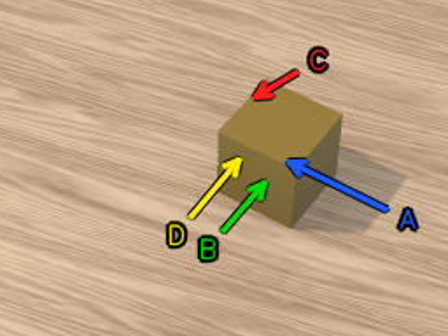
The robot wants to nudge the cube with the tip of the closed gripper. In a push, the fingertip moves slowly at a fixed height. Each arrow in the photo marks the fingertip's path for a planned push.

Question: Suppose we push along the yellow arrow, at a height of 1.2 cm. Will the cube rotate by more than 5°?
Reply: Yes

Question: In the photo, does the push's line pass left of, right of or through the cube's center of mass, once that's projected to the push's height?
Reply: Left of it

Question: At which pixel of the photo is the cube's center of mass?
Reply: (278, 153)

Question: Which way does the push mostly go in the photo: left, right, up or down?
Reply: up
